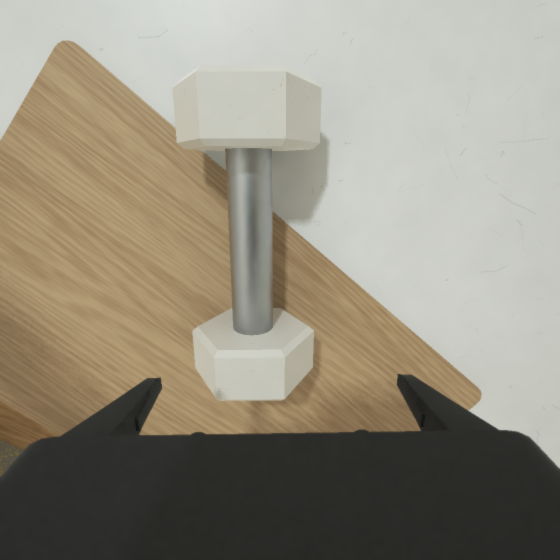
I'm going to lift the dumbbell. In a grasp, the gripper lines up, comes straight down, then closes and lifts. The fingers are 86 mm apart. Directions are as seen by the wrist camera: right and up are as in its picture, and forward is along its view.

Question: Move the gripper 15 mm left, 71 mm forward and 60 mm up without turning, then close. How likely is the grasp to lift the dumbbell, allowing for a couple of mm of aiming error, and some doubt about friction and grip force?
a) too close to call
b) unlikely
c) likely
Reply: c

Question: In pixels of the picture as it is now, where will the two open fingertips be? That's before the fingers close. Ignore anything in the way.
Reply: (176, 240) and (328, 238)
